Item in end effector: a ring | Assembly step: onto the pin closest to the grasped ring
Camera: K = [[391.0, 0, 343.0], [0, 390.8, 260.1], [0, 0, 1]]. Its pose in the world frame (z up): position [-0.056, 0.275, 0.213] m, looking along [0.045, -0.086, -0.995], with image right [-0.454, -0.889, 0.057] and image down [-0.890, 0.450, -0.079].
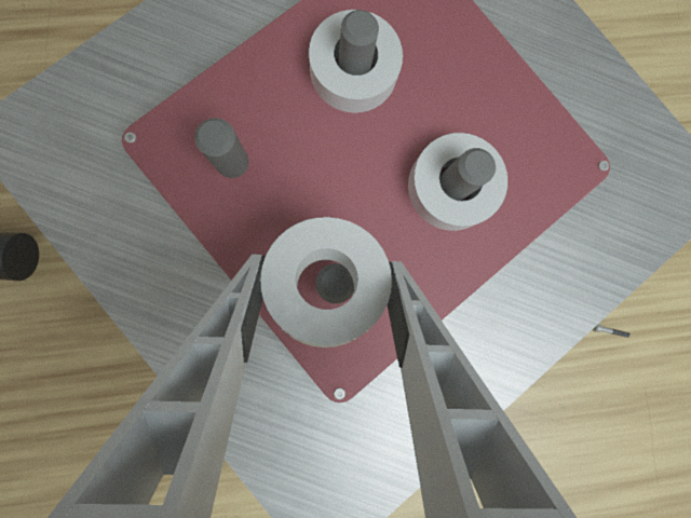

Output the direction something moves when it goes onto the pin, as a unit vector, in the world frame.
[0.00, 0.00, -1.00]
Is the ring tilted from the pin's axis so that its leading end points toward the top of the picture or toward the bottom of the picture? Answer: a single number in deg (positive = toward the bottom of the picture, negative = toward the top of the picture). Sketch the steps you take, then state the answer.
Leading end at (325,286)
10 mm back along its center line: (326,280)
If it were straight, that would be at (326,286)
The difference has a component of 6.1 px toward the top of the picture
At about 3.22 px/mm, that's 6.1 / 3.22 = 1.9 mm
Its back end leans asin(1.9 / 10) = 11° that way, so its leading end points toward the bottom of the picture
Answer: +11
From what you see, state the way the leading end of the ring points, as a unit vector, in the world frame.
[-0.16, 0.10, -0.98]
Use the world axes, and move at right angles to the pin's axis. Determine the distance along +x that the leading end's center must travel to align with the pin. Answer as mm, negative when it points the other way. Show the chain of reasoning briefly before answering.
Move right ≈ 3.7 mm, along [-0.46, -0.89, 0.00]
Move toward the bottom of the picture ≈ -1.3 mm, along [-0.89, 0.46, 0.00]
x: 3.7 × -0.46 + -1.3 × -0.89 = -0.5 mm
Answer: -0.5
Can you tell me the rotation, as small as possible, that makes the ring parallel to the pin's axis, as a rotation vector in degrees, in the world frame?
[-6, -9, 0]
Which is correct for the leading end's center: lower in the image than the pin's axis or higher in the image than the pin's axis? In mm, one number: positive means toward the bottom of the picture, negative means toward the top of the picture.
+1.3
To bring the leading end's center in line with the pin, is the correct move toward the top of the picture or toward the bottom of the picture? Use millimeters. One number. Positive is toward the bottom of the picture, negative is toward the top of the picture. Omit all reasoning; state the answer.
-1.3
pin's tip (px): (335,283)
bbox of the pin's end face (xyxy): [320, 268, 350, 298]
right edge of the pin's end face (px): (350,283)
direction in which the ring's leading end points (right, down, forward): [-0.07, 0.27, 0.96]
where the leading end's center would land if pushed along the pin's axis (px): (325,287)
